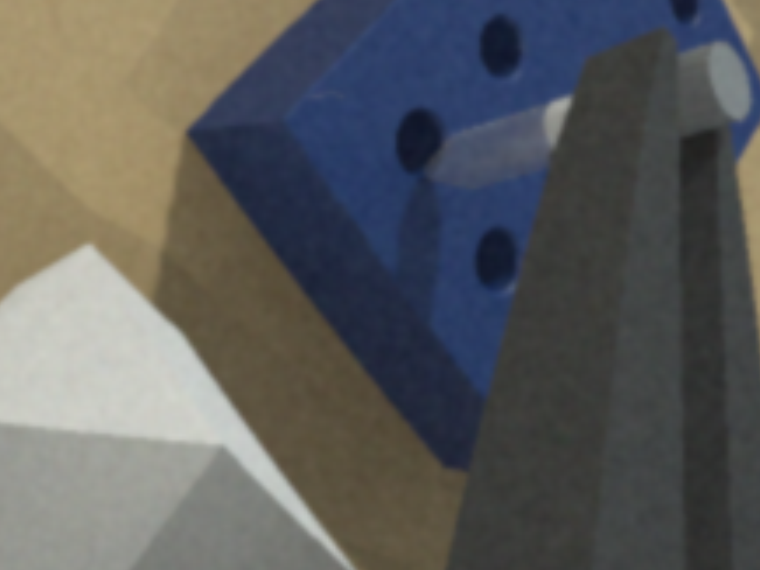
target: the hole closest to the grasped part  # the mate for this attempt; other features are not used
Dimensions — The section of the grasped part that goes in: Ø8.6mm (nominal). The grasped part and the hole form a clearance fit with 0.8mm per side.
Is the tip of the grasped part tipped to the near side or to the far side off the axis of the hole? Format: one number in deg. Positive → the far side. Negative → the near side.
-5
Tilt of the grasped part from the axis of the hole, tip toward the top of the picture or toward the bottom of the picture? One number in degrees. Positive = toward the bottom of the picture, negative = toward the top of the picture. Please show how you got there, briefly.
Tip at x=428, y=172
50 mm back along its center line: x=705, y=88
If it were straight, that would be at x=697, y=157
The difference has a component of 68.6 px toward the top of the picture
At about 7.67 px/mm, that's 68.6 / 7.67 = 8.9 mm
Its back end leans asin(8.9 / 50) = 10° that way, so its tip points toward the bottom of the picture
=> 10
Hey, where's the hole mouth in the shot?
x=422, y=144
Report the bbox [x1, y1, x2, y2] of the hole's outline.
[398, 112, 446, 177]
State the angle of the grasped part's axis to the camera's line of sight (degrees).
49 degrees
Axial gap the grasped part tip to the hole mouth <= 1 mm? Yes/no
Yes
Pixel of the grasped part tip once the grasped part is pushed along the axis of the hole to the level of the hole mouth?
x=427, y=172
